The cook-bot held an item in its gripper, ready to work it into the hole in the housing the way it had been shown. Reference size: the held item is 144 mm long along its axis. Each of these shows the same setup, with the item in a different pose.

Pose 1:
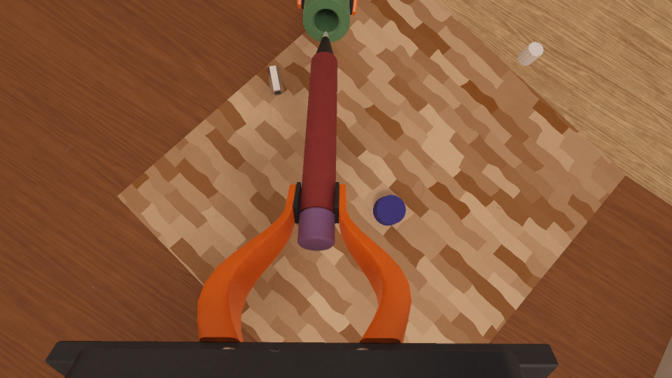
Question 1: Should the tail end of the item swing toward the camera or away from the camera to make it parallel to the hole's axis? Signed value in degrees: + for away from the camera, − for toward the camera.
0
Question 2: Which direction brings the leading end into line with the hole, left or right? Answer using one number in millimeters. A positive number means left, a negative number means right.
0.0
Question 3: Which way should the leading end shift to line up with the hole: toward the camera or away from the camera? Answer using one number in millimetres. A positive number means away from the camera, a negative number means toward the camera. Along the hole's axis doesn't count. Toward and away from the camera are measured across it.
0.0
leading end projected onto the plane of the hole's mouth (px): (326, 22)
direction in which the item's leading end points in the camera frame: [0.01, -0.86, 0.51]

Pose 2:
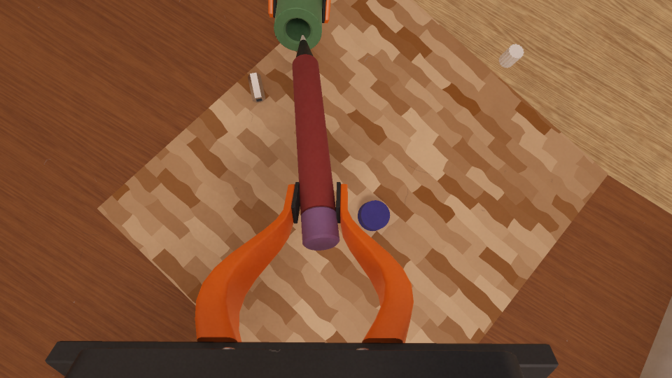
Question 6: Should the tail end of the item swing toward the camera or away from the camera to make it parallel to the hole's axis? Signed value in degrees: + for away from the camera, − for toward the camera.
2
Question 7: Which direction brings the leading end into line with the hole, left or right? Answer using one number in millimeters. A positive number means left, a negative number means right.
3.2
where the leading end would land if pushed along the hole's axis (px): (303, 31)
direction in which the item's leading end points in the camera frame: [-0.11, -0.85, 0.52]

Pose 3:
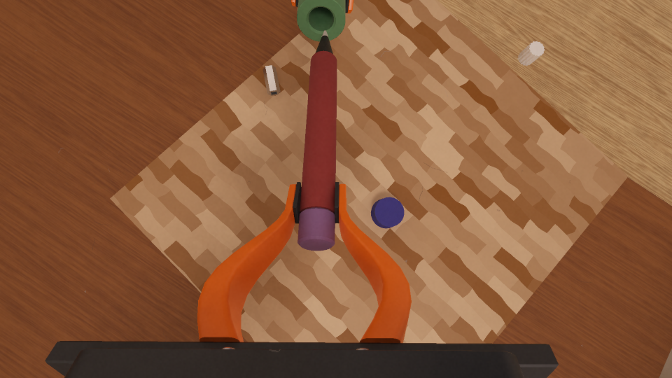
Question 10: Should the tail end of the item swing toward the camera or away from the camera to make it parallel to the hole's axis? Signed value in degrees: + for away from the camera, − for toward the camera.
0
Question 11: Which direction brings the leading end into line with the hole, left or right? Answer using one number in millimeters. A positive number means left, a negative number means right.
3.0
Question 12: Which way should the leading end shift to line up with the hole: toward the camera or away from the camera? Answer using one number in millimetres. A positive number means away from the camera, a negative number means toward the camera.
-3.7
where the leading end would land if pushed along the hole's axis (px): (325, 26)
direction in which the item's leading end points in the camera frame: [0.01, -0.86, 0.51]

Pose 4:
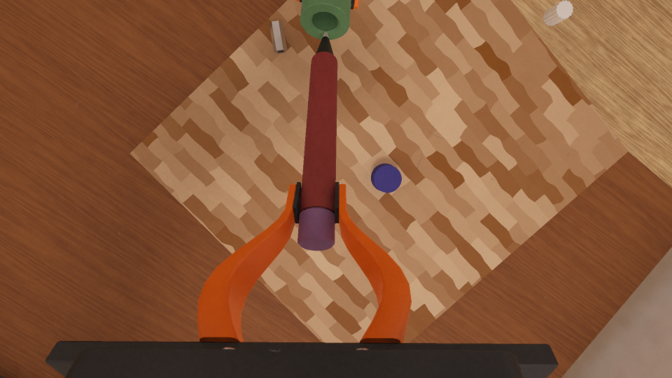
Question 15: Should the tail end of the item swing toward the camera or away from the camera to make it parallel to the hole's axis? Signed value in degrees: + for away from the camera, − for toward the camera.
16
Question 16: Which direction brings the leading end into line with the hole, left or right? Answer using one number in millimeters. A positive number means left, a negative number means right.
1.2
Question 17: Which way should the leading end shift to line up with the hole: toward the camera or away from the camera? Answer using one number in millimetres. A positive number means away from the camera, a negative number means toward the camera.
-5.3
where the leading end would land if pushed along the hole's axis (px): (326, 29)
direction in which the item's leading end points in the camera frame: [0.01, -0.86, 0.51]

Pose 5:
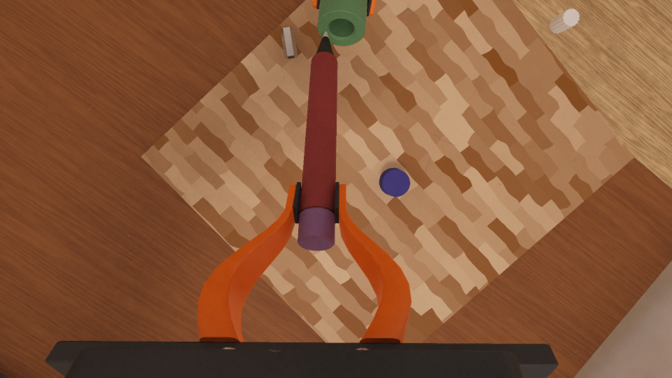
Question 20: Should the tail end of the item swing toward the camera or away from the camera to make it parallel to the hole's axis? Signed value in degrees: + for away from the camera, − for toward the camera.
15
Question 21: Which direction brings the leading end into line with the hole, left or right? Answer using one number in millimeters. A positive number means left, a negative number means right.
-9.8
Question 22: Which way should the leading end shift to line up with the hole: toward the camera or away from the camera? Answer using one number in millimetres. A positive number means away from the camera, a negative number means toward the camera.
-1.0
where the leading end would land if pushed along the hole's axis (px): (326, 29)
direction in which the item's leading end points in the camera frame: [0.01, -0.86, 0.51]

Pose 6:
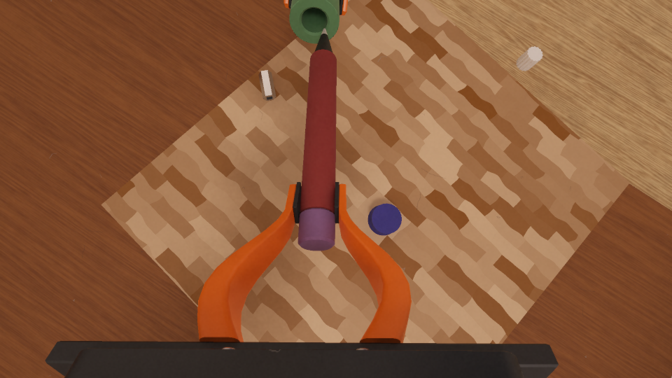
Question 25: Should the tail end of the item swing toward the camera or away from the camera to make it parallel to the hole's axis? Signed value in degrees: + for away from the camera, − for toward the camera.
-2
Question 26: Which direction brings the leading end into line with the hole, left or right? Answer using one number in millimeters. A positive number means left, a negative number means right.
6.7
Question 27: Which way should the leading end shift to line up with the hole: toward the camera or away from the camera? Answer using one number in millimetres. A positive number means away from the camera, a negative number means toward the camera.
-4.2
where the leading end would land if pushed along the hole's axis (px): (324, 29)
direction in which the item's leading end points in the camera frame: [0.00, -0.87, 0.50]

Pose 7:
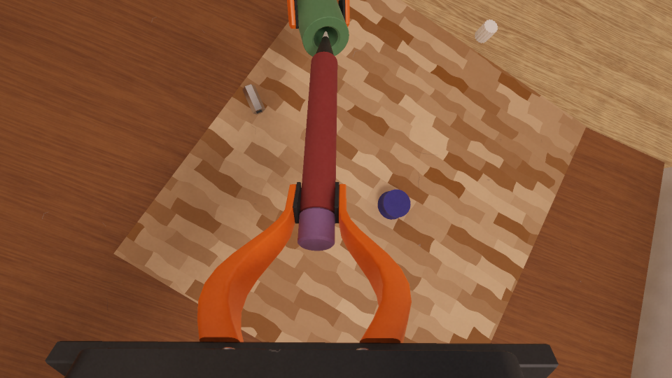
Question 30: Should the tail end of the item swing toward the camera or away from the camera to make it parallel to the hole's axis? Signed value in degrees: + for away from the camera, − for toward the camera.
5
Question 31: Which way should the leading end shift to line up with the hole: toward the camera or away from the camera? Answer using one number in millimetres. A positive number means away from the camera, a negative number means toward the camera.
5.2
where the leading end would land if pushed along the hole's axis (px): (325, 32)
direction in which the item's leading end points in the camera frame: [0.01, -0.86, 0.51]
